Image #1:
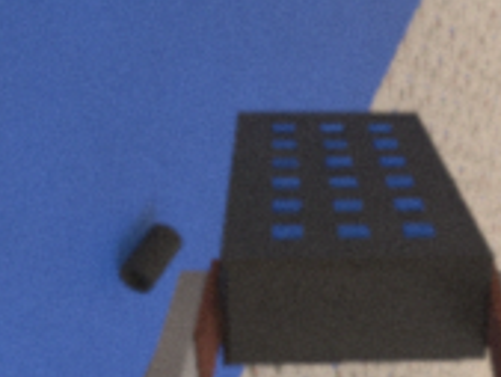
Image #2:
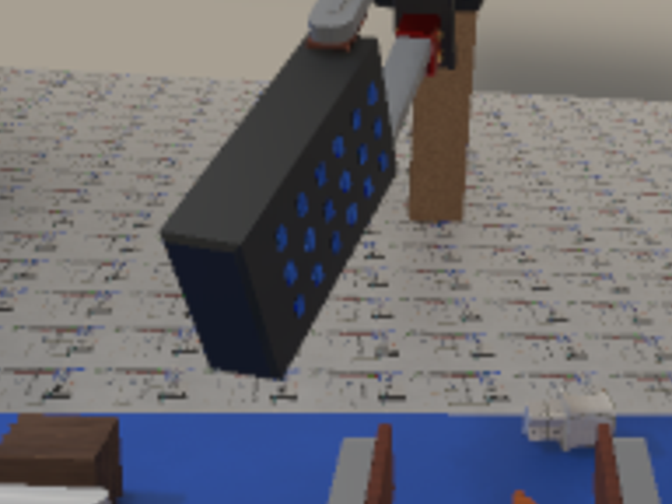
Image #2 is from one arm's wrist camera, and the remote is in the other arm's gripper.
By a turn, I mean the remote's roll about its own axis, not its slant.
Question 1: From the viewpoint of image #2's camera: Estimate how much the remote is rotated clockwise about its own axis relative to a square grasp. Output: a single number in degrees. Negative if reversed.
-1

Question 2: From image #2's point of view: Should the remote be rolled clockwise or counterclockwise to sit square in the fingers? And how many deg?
1 degree clockwise

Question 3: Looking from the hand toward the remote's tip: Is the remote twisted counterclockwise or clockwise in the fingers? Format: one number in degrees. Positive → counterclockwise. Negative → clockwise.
-1
